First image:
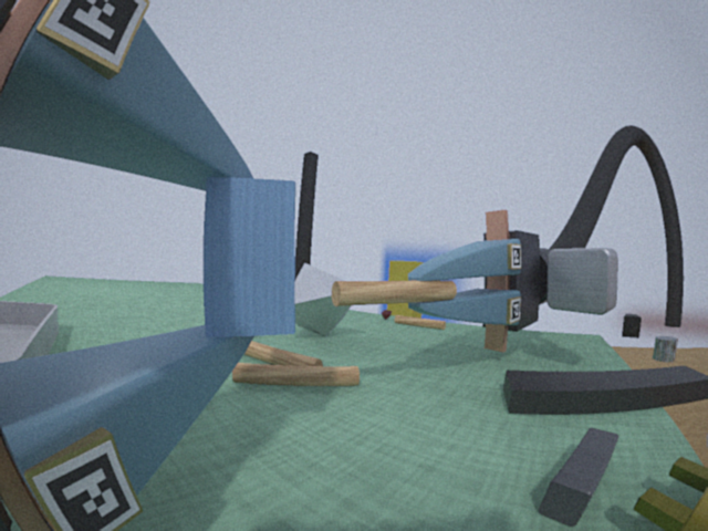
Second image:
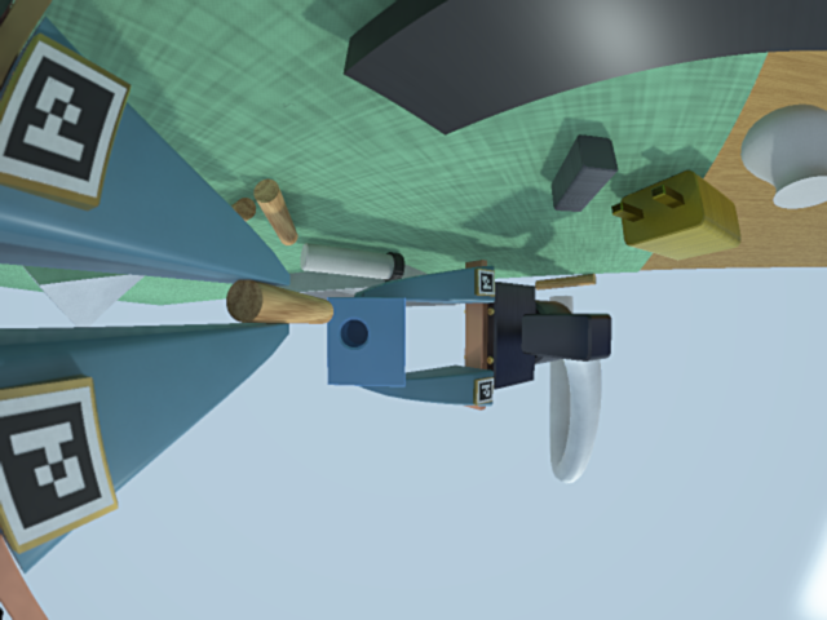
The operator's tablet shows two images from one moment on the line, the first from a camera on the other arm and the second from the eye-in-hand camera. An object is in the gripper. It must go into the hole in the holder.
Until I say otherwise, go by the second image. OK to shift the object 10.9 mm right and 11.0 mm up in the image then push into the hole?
No. That move goes the wrong way. Swing the object's rear end 3 degrees right, pivoting on its tip. Move the object 10.9 mm right and 11.0 mm down in the image. Then slide it straight in.

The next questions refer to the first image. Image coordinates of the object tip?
(335, 293)

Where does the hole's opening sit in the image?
(282, 269)

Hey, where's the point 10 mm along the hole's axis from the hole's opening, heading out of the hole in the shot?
(307, 269)

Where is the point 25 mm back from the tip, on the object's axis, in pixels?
(384, 292)

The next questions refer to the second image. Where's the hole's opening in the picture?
(353, 333)

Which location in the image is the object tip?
(321, 311)

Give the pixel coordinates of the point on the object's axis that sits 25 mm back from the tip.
(301, 308)

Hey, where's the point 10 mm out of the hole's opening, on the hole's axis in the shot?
(350, 334)

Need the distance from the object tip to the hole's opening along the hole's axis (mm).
25.1

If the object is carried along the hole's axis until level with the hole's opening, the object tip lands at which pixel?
(333, 312)

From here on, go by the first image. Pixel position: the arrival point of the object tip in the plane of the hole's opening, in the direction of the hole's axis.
(279, 295)

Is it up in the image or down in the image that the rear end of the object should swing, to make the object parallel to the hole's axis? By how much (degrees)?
1 degree up

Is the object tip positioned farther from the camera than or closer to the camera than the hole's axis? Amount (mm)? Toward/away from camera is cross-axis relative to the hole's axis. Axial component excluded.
11.7 mm farther

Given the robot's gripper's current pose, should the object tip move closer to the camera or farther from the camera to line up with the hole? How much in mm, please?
11.7 mm closer
